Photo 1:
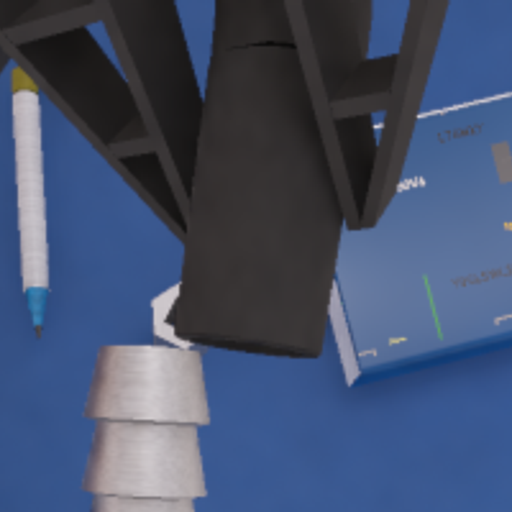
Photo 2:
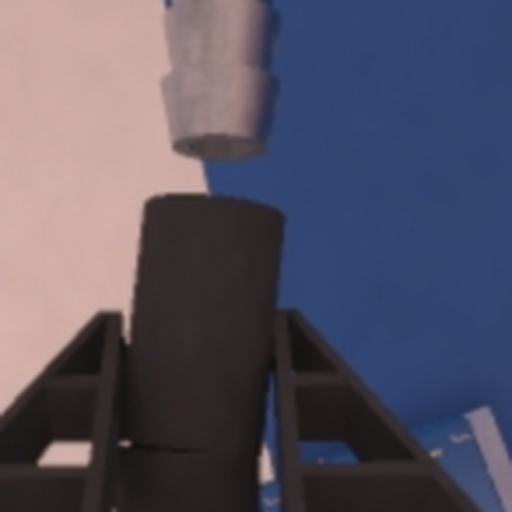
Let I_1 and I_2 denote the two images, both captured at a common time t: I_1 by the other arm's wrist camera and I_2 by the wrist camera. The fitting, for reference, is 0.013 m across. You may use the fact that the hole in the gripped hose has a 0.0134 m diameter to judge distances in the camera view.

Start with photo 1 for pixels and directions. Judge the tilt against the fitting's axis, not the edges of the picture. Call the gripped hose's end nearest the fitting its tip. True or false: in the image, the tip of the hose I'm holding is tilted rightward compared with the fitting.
False
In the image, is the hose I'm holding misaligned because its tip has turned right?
No
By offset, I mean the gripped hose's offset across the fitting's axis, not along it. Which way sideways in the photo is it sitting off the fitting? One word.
right
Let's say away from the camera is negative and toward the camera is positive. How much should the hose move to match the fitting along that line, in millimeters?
+15.2 mm
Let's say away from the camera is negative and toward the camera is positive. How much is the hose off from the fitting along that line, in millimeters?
-15.2 mm
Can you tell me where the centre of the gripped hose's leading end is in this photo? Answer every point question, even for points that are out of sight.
(246, 347)
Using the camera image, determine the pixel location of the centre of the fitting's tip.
(149, 350)
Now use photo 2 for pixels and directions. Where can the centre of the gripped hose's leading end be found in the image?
(214, 209)
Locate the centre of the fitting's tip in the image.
(219, 148)
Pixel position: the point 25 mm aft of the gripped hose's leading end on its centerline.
(193, 415)
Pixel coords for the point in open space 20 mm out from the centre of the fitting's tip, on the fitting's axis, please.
(214, 337)
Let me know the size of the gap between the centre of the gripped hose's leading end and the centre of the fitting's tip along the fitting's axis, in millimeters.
2.1 mm
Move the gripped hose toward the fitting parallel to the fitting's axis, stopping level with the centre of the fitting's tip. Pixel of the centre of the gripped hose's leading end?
(215, 192)
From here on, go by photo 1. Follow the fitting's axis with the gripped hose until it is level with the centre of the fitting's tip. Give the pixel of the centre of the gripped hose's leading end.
(245, 366)
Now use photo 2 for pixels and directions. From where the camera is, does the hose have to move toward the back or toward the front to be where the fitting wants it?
front
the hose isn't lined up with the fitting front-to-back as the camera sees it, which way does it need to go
forward, toward the camera
